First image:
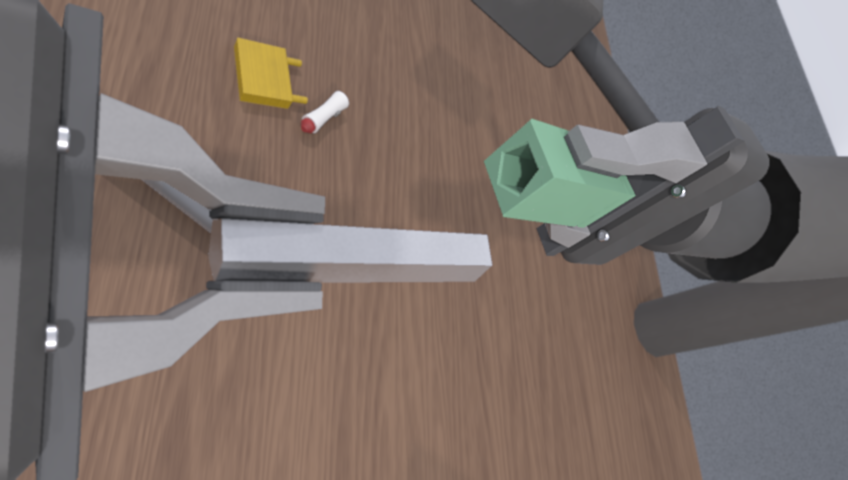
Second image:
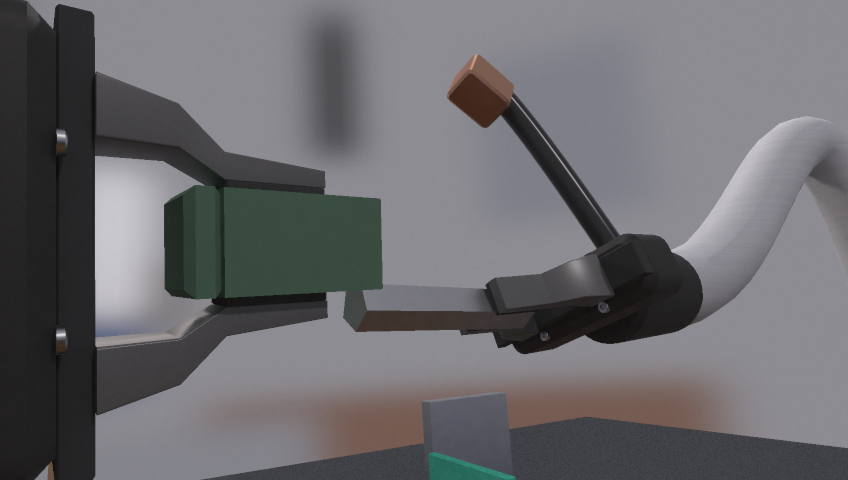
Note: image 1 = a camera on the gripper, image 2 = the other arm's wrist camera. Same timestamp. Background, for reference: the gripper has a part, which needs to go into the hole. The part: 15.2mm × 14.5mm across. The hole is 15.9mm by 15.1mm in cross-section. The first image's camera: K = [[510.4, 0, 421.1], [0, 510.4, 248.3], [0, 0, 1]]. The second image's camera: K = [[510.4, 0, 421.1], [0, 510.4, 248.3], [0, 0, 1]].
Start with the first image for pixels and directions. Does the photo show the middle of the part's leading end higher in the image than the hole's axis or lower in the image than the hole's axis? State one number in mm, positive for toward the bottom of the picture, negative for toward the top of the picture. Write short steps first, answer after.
Tip at (475, 255), hole at (516, 168)
Gap along the axis ≈ 10.7 mm
Pushed straight in, it lands at (499, 257)
Its miss has a component of 90.1 px toward the bottom of the picture
Scale that way ≈ 3.15 px/mm
Offset = 90.1 / 3.15 = 28.6 mm
Answer: 28.6

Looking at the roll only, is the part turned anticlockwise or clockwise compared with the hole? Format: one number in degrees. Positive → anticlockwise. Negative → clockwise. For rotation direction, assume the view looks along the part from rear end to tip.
-12

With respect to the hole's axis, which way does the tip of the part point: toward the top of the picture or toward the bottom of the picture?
Up

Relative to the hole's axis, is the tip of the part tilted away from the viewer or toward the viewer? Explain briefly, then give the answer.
If it were straight, the part would be seen about 46° from end-on
It's seen about 50° from end-on
Its rear end leans 50 - 46 = 4° away from the viewer, so its tip points toward the viewer
Answer: Toward

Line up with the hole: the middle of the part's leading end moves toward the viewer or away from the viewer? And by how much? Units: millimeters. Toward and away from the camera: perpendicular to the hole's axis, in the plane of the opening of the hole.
1.1 mm toward

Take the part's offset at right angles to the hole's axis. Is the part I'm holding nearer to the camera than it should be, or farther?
It's farther than it should be.
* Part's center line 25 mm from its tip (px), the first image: (407, 253)
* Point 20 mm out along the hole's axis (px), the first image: (470, 158)
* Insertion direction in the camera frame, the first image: [0.79, 0.06, 0.62]
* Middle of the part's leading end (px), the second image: (354, 306)
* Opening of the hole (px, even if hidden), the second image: (360, 245)
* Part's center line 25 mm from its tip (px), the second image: (418, 307)
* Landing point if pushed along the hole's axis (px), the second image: (323, 308)

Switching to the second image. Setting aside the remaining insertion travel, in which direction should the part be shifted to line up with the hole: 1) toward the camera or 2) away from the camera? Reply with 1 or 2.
1

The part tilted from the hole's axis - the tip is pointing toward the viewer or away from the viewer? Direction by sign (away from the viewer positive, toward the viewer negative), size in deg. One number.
1
